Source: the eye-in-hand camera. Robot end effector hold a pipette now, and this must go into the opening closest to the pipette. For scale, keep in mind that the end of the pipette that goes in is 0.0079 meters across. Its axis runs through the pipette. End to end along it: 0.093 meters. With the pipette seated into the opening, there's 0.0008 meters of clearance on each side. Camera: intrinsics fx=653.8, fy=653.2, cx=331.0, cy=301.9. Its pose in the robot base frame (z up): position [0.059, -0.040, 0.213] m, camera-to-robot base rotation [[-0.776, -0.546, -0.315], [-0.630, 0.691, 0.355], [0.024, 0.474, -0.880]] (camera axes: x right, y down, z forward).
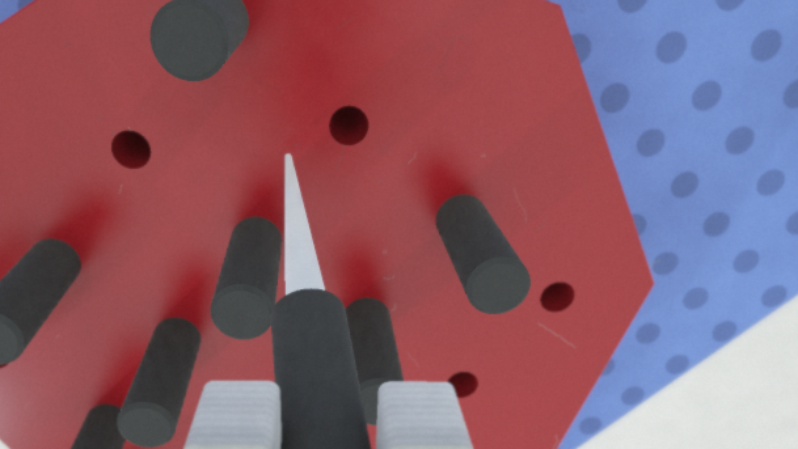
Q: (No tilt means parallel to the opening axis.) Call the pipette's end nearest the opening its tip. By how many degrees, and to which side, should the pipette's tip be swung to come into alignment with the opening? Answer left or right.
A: 5.2 degrees, right
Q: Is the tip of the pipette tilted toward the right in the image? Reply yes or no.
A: no
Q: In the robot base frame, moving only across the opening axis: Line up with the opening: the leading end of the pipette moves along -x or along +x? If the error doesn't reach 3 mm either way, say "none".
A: -x
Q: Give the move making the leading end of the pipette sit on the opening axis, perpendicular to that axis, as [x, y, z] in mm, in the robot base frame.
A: [-7.6, -13.6, 0.0]
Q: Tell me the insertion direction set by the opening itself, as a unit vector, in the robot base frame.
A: [0.00, 0.00, -1.00]
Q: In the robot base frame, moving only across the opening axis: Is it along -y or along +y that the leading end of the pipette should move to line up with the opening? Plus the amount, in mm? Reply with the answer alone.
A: -y, 13.6 mm
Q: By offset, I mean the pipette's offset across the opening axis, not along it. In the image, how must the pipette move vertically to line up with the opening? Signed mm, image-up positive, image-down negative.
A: +5.7 mm
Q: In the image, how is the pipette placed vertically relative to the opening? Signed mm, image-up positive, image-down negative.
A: -5.7 mm
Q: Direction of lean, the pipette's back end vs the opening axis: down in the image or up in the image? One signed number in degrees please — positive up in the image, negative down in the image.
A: -14.7
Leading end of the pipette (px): (288, 156)
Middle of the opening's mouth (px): (348, 125)
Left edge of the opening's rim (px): (329, 126)
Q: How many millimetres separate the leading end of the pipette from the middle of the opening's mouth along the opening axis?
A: Hard to tell from nearly end-on: probably 0 to 9 mm. A side view would settle it.
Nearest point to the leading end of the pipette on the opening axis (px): (350, 131)
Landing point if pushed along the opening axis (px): (288, 150)
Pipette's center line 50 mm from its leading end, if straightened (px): (277, 239)
